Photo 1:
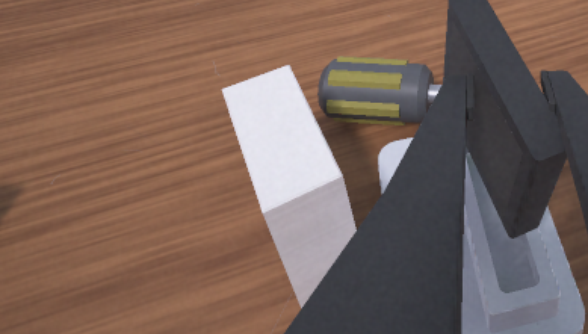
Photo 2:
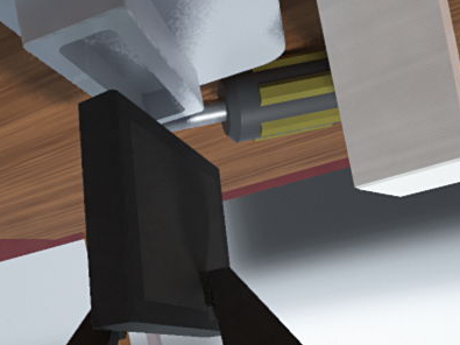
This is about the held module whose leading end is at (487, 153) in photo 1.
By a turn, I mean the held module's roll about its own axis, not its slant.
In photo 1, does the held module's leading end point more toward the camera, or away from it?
away

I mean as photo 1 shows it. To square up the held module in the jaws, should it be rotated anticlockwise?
no
